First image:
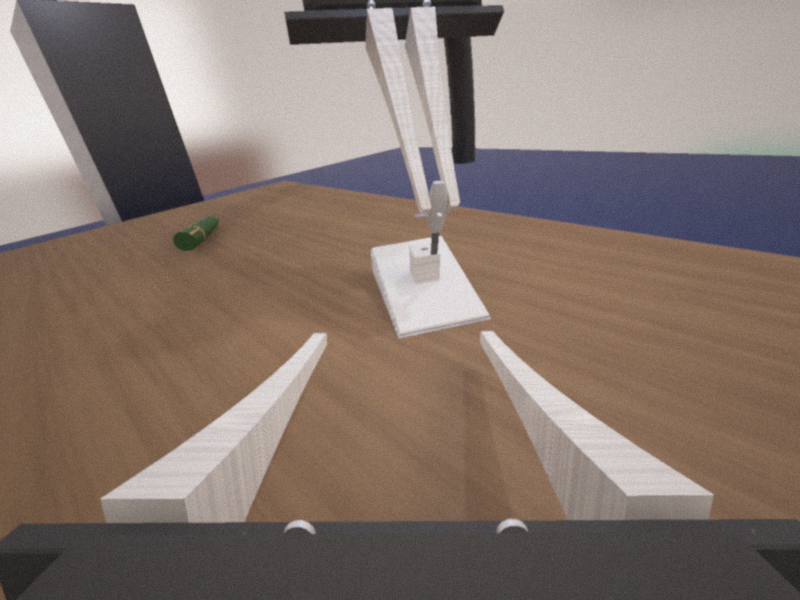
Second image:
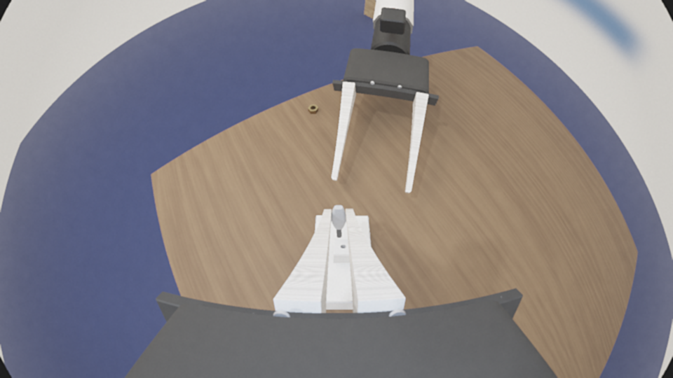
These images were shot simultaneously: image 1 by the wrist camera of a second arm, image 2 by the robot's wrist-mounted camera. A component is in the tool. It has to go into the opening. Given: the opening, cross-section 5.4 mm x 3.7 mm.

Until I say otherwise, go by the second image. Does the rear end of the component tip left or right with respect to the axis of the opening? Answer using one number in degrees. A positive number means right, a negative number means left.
-2.9
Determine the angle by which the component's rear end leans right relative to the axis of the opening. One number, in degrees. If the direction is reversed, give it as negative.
-2.9
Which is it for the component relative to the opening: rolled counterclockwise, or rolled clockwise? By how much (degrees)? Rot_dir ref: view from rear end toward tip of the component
Can't tell exactly from this view: probably between 7.0 degrees clockwise and 40.0 degrees counterclockwise. I'd look again from closer, or from another side.
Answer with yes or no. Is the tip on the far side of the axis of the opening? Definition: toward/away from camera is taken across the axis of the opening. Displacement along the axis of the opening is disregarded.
Yes
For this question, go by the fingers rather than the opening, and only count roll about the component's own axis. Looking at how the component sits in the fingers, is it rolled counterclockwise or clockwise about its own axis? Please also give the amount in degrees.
Unclear from this view: probably between 28.0 degrees clockwise and 19.0 degrees counterclockwise. I'd look again from closer, or from another side.
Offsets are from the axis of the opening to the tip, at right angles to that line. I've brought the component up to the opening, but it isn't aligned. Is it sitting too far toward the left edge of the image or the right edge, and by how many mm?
The left edge, 4.6 mm
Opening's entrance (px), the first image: (424,249)
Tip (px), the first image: (434,253)
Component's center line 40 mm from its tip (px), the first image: (438,193)
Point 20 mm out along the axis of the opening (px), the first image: (424,221)
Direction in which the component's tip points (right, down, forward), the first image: [0.00, 0.76, 0.65]
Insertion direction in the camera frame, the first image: [0.05, 0.75, 0.66]
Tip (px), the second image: (339,236)
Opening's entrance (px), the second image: (343,246)
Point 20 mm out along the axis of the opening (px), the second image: (344,236)
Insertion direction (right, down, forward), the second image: [-0.03, 0.63, 0.77]
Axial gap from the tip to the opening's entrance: 1.9 mm
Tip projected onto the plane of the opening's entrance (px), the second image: (339,237)
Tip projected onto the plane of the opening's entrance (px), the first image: (434,256)
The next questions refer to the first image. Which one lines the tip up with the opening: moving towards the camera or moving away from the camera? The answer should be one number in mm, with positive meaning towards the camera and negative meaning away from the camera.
-7.9
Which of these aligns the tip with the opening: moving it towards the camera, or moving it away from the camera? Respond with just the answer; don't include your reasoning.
Away
